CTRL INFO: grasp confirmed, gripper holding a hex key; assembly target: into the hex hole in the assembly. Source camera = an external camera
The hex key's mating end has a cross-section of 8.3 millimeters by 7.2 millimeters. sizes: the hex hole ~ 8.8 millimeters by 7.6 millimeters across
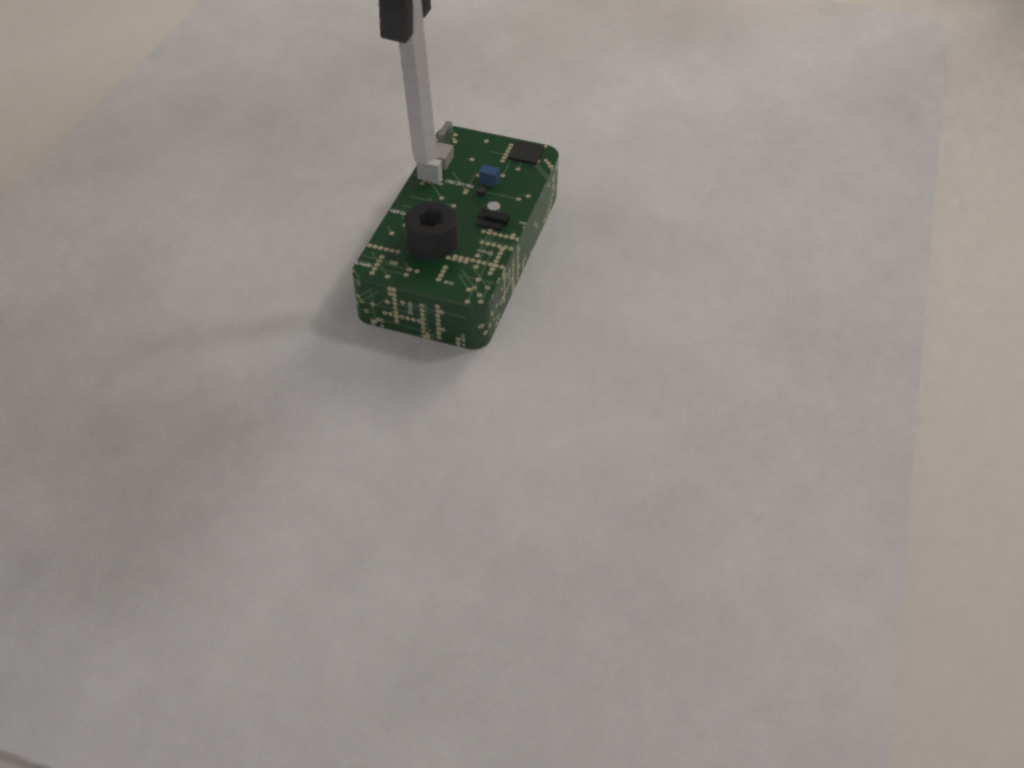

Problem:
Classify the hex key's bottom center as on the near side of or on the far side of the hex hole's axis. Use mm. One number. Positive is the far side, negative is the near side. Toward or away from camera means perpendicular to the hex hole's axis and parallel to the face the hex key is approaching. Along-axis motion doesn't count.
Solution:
-1.4
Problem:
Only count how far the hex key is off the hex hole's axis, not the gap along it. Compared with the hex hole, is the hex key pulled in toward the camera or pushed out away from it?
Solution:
Pulled in
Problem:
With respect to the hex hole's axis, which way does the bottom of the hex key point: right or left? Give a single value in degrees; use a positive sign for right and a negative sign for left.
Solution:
3
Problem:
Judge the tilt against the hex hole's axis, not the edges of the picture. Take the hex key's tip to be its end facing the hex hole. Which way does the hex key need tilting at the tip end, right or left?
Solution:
Left
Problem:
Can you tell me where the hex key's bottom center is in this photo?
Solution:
(425, 156)
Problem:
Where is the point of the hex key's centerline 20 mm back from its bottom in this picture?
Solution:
(418, 100)
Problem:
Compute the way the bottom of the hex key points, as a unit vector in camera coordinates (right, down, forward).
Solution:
[0.03, 0.67, 0.74]
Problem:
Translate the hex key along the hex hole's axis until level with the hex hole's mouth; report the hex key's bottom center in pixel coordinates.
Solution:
(428, 220)
